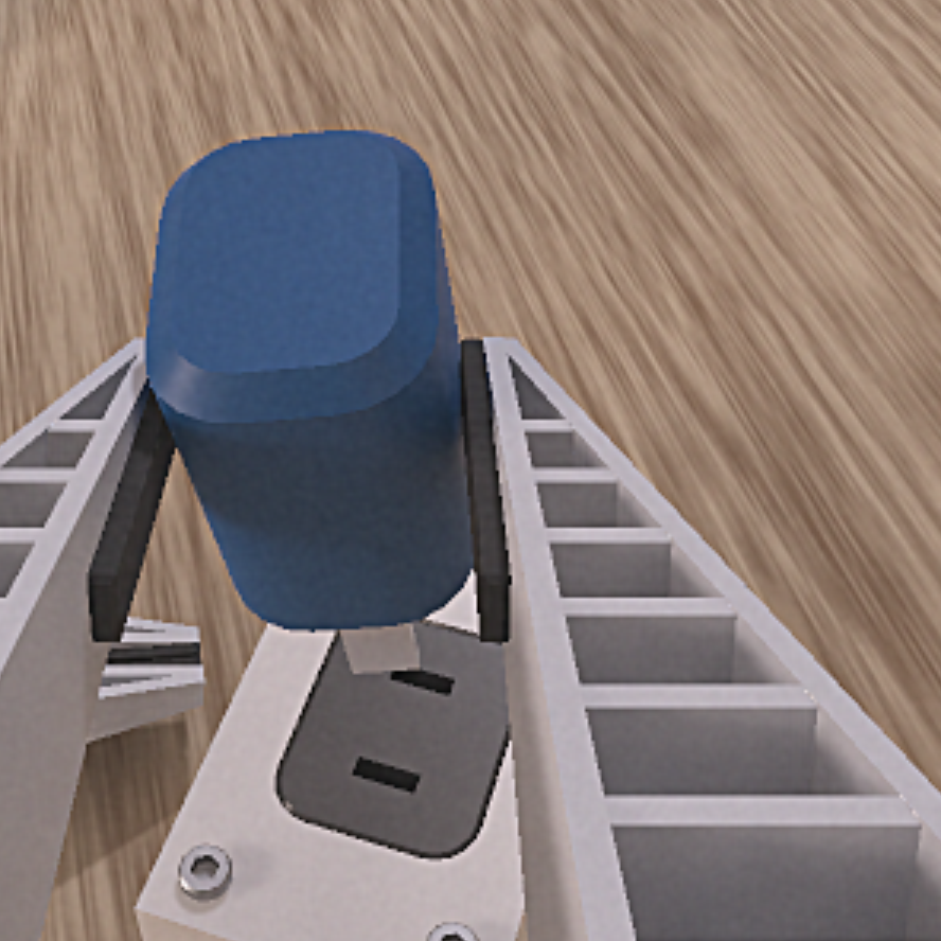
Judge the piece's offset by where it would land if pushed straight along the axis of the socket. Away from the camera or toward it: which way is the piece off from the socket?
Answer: toward
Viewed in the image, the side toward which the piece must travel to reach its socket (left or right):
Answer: Right
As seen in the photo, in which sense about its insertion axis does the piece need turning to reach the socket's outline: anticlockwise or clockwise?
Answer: clockwise
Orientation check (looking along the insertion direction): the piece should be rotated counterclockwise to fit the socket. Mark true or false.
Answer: False
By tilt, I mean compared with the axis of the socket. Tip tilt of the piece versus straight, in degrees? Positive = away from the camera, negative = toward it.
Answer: +7°
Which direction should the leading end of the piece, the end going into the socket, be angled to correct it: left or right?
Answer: left
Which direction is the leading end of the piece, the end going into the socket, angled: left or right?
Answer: right
